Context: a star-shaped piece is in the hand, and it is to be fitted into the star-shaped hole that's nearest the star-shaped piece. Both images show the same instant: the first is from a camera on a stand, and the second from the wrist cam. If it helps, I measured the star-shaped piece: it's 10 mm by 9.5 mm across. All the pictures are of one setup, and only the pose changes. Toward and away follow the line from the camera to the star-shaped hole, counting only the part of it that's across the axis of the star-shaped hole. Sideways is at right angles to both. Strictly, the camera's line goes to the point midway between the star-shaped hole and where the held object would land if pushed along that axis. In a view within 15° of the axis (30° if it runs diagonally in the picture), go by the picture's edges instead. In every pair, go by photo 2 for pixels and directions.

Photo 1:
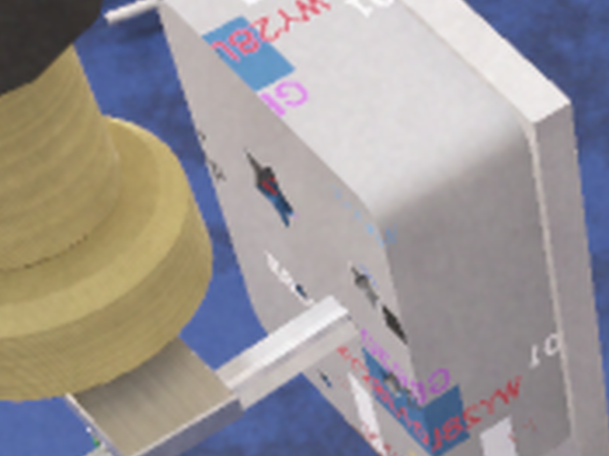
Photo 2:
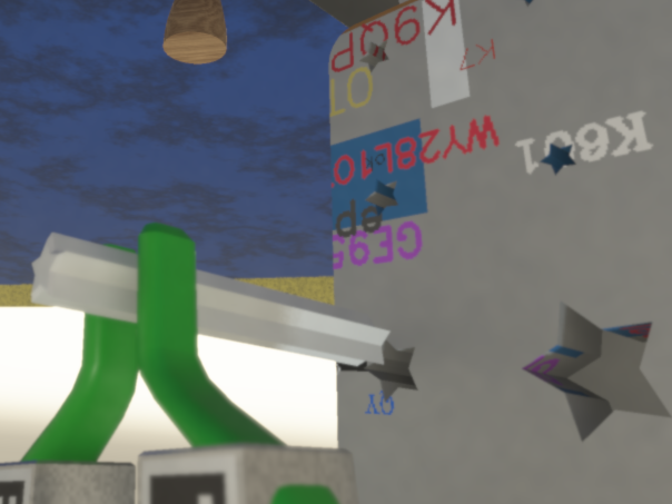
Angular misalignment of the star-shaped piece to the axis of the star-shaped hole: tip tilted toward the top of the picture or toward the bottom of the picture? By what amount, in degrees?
1° down
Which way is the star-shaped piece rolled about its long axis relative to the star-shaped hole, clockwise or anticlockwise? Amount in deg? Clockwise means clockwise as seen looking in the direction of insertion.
16° clockwise
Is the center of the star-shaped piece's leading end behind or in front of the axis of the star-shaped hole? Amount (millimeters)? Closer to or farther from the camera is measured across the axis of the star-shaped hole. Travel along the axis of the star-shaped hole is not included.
0.9 mm behind
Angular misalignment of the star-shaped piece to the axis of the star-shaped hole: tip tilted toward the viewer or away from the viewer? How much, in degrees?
2° toward
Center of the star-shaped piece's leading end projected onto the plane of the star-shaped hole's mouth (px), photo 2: (390, 346)

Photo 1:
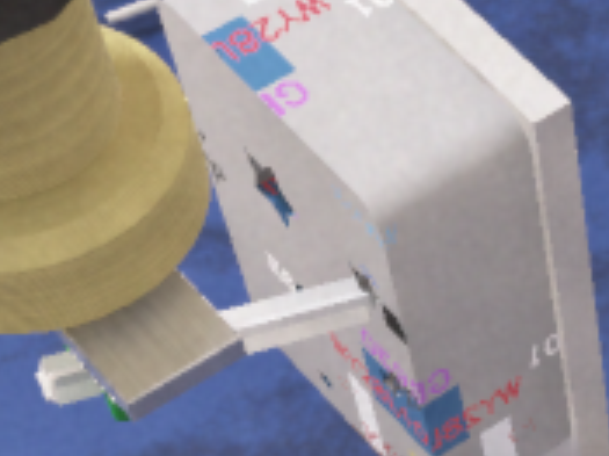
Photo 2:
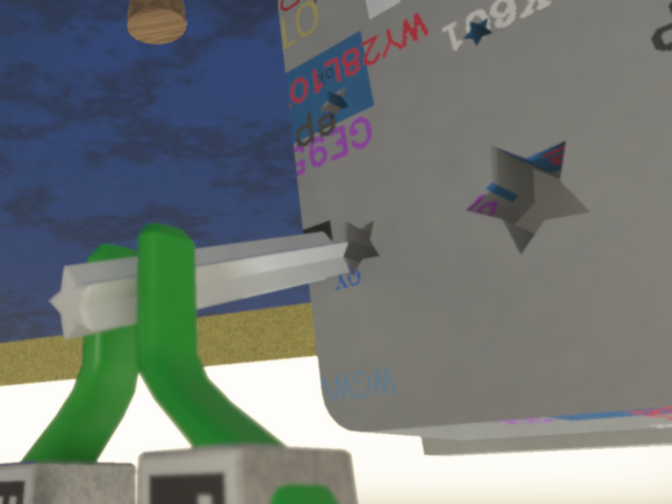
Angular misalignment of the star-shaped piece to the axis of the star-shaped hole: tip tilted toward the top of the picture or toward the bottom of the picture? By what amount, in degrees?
13° up
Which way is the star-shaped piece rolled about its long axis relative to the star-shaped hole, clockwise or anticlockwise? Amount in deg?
17° clockwise
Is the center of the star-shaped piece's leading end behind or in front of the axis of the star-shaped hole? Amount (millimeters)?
2.4 mm behind
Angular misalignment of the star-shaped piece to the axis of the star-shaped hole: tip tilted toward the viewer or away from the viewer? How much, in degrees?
13° away
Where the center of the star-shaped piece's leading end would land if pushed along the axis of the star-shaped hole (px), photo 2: (342, 258)

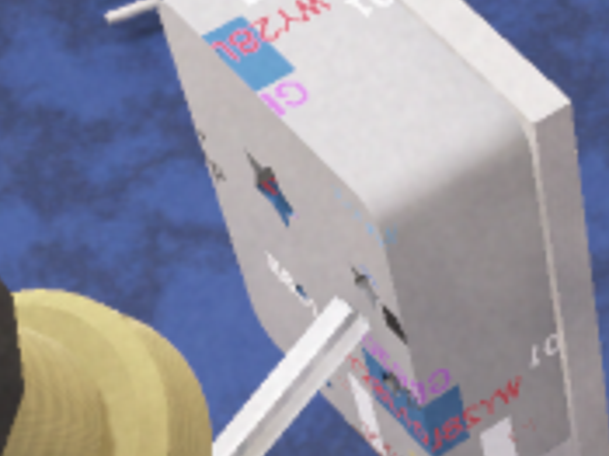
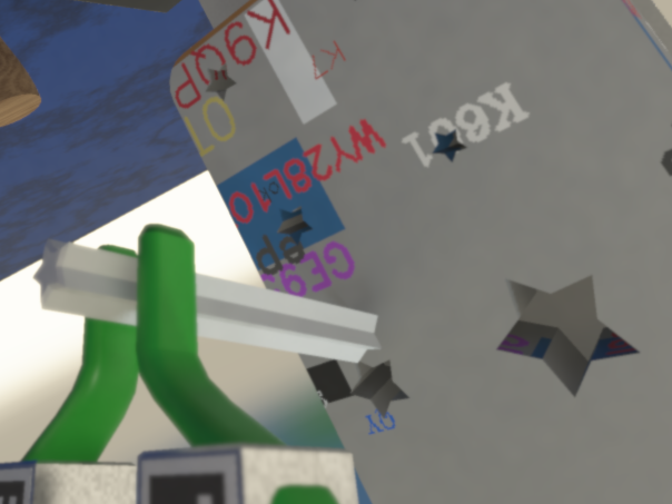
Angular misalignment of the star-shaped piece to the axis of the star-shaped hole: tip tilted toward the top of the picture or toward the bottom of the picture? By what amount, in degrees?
27° down
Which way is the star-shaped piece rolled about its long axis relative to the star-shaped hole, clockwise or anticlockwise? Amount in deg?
9° clockwise
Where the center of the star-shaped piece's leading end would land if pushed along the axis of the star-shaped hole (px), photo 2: (367, 332)
